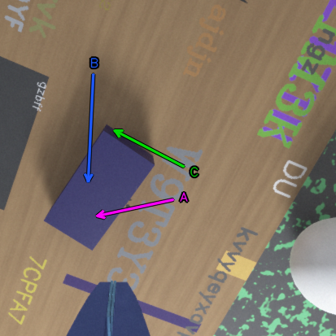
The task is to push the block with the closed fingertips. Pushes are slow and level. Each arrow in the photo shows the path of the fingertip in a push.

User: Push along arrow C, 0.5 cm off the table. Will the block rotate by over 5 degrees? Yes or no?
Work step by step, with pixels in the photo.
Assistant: The push goes from (183, 166) to (115, 130).
In the photo, it goes mostly left.
The center of mass is at (99, 187). Projected to the push's height, it's at (100, 183).
The push's line passes above the center of mass.
Pushing left, above the center of mass, turns it counterclockwise.
Answer: Yes
